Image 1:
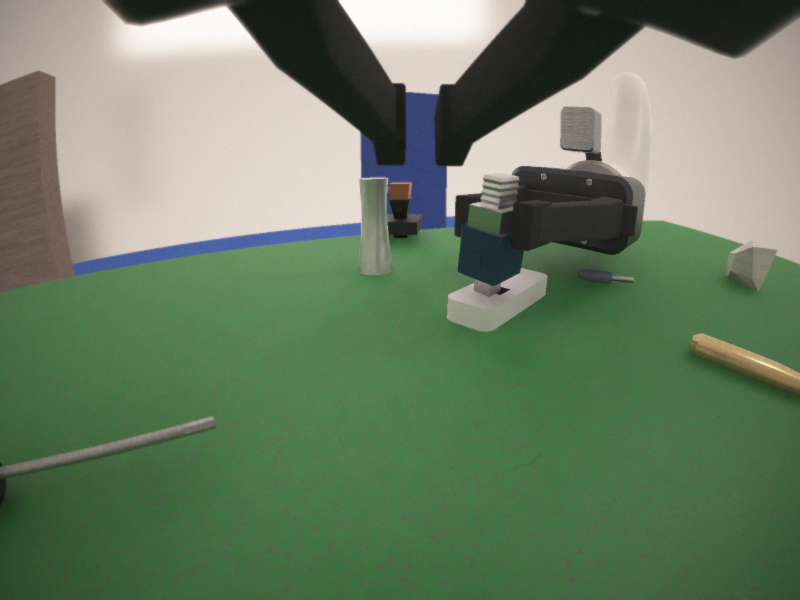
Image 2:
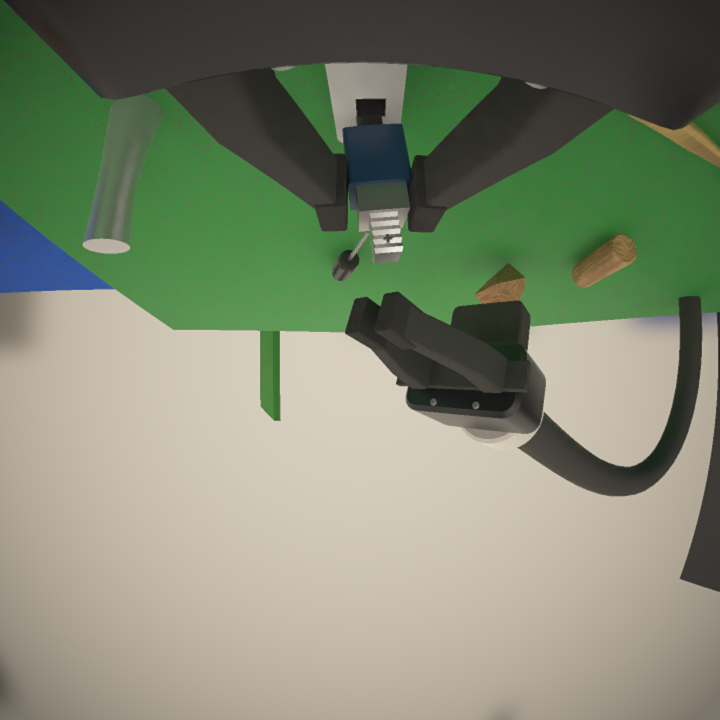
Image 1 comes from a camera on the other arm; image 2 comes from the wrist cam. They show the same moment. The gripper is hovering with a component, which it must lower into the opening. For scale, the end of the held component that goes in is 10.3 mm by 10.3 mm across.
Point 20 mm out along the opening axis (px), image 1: (499, 253)
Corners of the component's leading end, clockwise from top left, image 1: (473, 290), (484, 285), (499, 291), (489, 297)

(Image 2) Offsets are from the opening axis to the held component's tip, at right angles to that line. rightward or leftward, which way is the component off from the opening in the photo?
leftward

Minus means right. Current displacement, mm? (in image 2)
1.2 mm
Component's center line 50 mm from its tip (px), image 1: (499, 197)
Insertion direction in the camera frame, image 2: [0.00, -1.00, 0.00]

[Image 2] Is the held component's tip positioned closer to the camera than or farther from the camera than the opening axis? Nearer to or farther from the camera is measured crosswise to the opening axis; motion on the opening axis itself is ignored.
Farther
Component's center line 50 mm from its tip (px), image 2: (383, 230)
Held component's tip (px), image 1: (486, 291)
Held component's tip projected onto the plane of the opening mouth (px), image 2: (368, 120)
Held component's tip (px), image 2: (368, 122)
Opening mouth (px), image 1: (496, 289)
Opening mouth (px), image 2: (370, 107)
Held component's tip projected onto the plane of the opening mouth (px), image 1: (486, 293)

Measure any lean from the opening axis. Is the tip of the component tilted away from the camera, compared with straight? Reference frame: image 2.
No
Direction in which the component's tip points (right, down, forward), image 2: [-0.11, -0.99, -0.04]

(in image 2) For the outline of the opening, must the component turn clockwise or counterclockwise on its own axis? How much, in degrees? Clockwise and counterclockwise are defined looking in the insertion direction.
Counterclockwise, 2°
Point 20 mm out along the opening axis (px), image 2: (371, 146)

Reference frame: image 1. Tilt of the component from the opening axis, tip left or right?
Left

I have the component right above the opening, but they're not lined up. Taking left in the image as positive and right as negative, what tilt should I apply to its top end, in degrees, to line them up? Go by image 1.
4°
